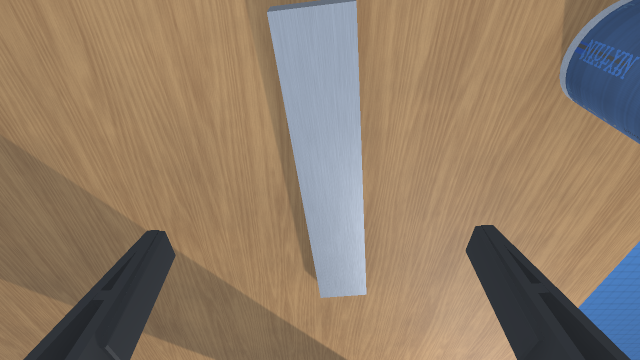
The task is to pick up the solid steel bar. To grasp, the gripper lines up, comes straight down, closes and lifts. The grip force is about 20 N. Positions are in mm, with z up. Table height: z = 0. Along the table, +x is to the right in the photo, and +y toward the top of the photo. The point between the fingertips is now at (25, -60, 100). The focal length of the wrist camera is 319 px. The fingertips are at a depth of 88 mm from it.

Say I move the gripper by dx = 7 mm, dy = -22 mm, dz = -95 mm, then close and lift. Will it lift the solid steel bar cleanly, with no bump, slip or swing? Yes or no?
No
